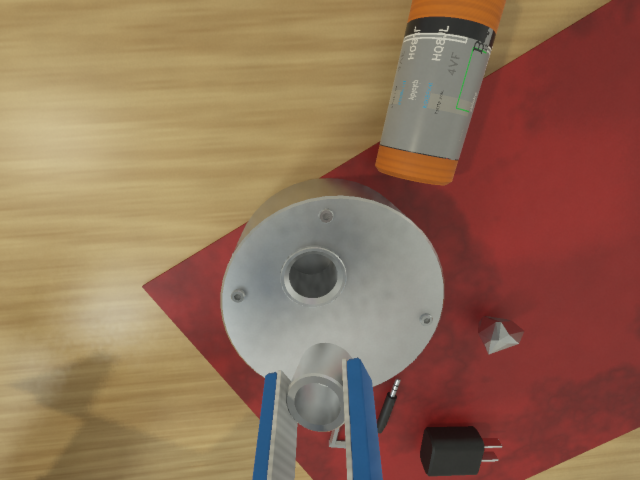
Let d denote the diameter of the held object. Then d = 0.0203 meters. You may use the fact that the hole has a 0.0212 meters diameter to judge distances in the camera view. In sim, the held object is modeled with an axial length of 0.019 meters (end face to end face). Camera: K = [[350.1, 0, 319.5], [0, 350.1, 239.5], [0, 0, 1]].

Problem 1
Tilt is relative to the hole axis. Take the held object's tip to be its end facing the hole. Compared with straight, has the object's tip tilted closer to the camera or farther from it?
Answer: Farther from the camera.
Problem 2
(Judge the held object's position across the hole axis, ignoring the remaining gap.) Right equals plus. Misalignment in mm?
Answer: 1.0 mm
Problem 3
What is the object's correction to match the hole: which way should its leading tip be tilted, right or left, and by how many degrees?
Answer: Left, 13 degrees
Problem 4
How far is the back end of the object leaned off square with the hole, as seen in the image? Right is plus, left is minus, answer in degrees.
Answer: -13°
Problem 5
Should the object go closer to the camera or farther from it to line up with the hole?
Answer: Closer
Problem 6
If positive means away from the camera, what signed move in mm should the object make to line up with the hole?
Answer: -20.0 mm
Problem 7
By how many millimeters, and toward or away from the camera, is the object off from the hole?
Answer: 20.0 mm away from the camera.
